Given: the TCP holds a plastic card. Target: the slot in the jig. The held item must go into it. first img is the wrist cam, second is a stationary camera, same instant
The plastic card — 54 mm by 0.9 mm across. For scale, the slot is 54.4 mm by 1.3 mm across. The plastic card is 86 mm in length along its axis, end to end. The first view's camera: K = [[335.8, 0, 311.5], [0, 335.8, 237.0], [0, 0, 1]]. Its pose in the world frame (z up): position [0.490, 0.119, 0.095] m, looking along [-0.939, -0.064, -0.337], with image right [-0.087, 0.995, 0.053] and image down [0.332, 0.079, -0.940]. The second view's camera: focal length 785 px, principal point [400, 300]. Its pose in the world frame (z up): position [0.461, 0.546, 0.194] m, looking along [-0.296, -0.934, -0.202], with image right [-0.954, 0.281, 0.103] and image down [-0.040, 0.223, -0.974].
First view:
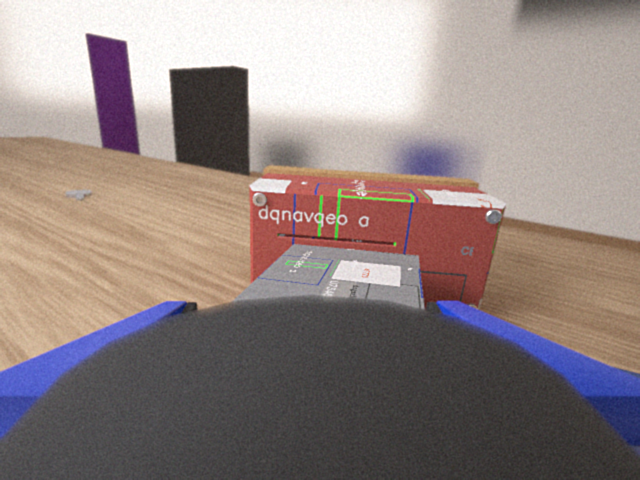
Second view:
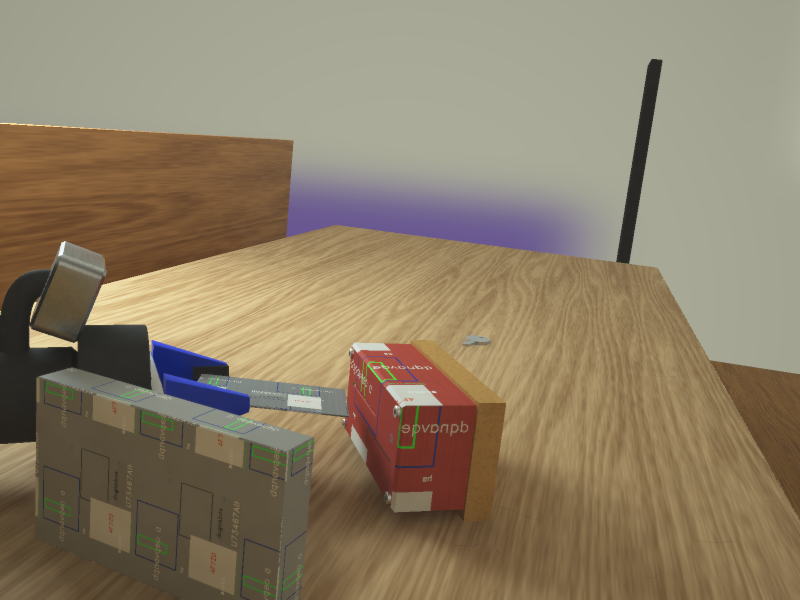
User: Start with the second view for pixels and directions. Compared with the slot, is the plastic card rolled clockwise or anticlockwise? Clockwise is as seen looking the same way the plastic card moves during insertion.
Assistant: anticlockwise
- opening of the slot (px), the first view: [335, 239]
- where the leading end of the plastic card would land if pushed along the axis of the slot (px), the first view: [352, 241]
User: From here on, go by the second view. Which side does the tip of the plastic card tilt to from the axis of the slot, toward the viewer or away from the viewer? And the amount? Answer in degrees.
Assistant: 9° toward
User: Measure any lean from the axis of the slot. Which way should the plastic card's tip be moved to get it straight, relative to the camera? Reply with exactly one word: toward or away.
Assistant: away
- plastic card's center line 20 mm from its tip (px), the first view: [345, 266]
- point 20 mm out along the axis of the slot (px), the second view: [330, 398]
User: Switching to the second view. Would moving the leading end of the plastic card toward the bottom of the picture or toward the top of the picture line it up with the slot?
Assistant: up
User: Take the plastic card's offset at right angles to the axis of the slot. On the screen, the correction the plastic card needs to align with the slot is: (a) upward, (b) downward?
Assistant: (a) upward
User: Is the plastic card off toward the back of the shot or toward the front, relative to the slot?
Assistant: Toward the front
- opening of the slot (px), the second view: [363, 398]
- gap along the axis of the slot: 11.9 mm
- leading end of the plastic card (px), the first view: [353, 250]
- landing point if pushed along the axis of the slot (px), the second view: [367, 402]
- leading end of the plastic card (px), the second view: [347, 402]
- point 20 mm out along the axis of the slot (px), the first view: [334, 256]
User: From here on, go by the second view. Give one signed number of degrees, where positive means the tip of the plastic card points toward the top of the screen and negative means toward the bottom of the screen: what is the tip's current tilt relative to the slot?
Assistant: -6
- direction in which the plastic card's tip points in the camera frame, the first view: [0.26, -0.27, 0.93]
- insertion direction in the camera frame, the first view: [0.09, -0.33, 0.94]
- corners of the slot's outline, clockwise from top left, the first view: [280, 234], [392, 243], [391, 245], [280, 236]
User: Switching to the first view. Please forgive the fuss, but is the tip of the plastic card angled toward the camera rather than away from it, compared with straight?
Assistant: No
